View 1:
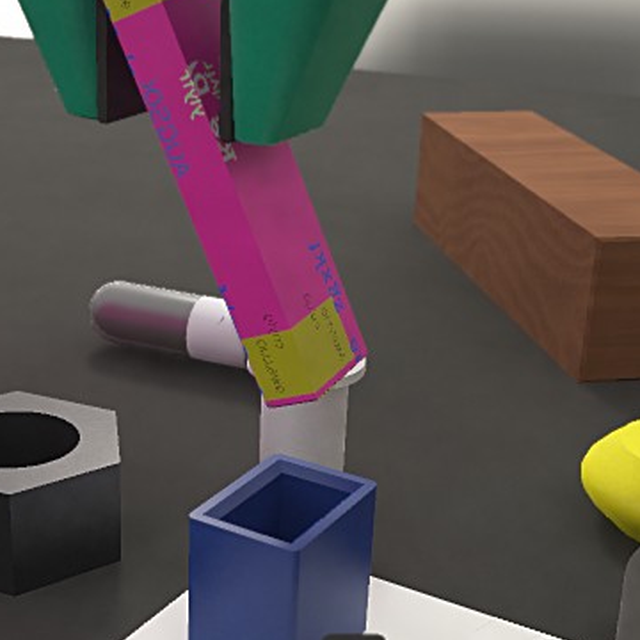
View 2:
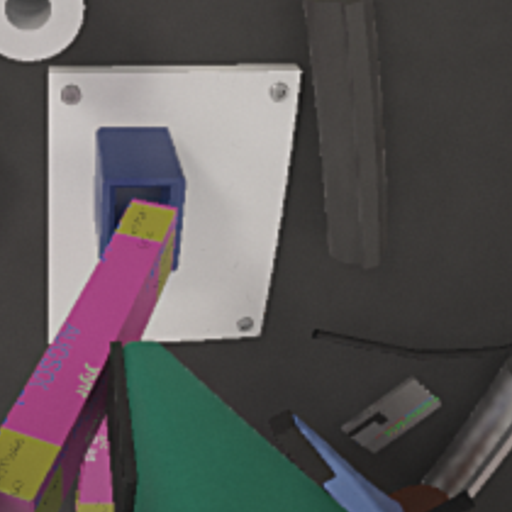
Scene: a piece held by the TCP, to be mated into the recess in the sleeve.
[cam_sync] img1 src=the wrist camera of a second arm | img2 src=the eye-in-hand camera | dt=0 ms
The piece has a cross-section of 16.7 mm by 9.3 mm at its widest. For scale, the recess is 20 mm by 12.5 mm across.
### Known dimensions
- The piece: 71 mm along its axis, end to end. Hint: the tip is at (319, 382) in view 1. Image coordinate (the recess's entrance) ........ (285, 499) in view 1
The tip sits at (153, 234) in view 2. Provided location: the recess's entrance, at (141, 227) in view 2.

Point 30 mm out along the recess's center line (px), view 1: (293, 313)
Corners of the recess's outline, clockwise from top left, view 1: (215, 513), (282, 464), (352, 485), (288, 537)
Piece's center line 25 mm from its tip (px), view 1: (260, 230)
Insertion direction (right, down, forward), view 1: [-0.01, 0.92, 0.40]
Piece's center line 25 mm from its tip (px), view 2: (113, 315)
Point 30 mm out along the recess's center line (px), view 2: (158, 309)
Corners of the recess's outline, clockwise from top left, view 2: (116, 190), (172, 189), (165, 261), (113, 263)
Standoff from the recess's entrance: 16 mm
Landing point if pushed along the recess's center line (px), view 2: (144, 194)
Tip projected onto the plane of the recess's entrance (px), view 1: (314, 477)
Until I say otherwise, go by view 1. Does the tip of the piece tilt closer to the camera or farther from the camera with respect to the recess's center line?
Closer
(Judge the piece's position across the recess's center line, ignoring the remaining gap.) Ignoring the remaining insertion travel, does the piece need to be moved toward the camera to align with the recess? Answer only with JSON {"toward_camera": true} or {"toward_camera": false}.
{"toward_camera": true}
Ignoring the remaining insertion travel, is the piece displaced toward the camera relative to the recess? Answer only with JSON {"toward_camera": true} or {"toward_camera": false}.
{"toward_camera": false}
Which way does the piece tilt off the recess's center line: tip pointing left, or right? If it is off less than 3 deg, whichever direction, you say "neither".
Right
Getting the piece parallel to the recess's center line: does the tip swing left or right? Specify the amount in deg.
23 deg left
